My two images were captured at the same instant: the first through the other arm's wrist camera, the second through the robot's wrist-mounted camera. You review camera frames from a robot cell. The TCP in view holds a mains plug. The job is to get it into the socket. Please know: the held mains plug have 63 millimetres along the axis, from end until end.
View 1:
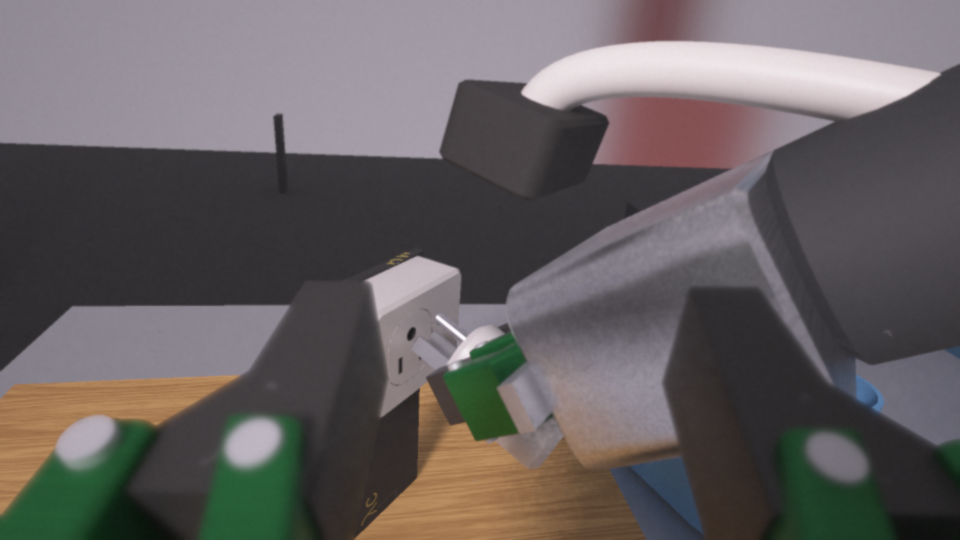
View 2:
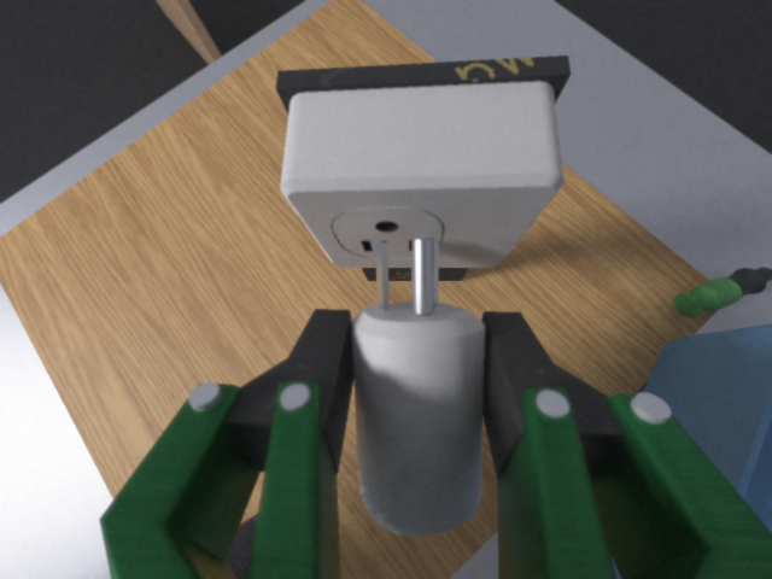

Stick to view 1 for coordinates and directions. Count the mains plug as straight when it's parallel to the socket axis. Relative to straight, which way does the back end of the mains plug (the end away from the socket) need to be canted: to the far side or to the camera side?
Camera side
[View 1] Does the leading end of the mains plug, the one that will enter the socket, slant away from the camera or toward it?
toward
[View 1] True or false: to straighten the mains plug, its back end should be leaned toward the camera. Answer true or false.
true
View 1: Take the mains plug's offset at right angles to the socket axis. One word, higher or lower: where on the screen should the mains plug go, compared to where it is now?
lower
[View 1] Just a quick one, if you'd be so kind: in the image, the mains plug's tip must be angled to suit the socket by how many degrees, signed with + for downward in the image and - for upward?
+17°
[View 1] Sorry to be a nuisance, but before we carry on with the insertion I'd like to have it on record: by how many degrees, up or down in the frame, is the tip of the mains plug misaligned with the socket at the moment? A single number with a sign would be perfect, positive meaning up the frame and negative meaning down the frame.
+17°
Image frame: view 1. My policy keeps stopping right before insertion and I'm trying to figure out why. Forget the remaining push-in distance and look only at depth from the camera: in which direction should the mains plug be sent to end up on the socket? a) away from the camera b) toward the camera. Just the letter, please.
b
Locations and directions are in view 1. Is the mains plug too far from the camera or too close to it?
Too far from the camera, by 1 mm.
